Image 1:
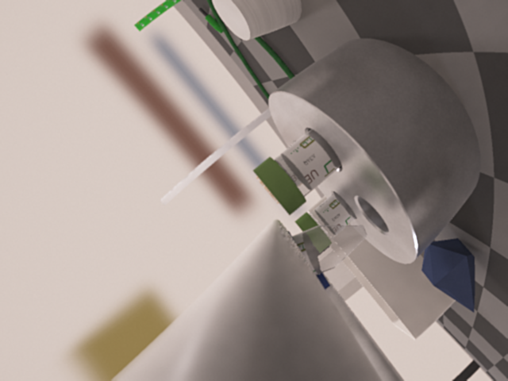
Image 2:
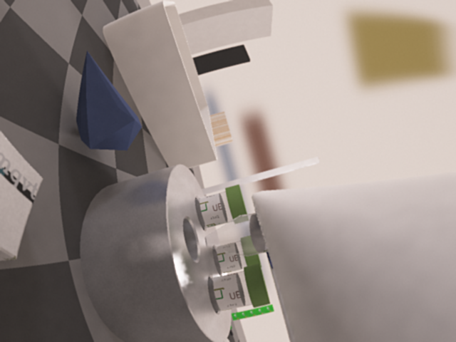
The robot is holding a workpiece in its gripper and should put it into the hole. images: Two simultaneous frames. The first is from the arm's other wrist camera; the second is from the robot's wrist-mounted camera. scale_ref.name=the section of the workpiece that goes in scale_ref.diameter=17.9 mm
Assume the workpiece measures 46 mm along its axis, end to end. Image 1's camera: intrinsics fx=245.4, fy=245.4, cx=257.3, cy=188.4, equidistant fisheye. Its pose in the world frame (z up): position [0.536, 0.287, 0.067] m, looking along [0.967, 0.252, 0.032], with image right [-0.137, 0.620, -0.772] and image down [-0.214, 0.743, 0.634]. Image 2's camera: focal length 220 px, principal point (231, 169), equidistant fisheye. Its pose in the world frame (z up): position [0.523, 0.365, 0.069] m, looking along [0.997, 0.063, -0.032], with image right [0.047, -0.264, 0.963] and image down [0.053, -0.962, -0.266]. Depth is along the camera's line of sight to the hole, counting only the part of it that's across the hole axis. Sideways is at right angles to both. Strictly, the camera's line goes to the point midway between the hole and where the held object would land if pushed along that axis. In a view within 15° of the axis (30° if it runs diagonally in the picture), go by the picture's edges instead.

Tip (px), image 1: (365, 230)
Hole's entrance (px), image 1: (371, 215)
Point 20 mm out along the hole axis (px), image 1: (334, 248)
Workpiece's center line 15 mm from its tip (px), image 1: (329, 245)
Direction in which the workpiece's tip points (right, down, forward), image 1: [0.86, -0.41, -0.30]
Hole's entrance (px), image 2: (192, 239)
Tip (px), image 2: (205, 241)
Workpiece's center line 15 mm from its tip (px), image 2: (240, 236)
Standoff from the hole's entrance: 7 mm
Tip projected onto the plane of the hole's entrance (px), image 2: (189, 245)
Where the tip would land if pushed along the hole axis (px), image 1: (378, 218)
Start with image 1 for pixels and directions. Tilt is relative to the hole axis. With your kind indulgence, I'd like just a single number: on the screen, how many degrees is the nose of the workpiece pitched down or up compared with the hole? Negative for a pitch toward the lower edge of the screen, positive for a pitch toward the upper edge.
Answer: -18°
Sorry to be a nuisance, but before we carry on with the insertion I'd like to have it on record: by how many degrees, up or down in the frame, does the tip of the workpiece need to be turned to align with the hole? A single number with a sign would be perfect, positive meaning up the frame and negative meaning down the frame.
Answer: +18°
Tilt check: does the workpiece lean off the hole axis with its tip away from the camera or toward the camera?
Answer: Toward
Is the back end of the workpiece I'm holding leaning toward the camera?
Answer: No.
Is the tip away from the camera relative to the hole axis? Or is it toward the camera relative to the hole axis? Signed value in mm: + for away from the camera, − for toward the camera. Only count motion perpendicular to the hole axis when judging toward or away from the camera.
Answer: -5
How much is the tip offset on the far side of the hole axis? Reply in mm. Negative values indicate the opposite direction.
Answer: -5
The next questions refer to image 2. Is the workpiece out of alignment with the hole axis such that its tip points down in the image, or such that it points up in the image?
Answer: Up
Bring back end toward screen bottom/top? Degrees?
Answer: Toward screen top, 5°
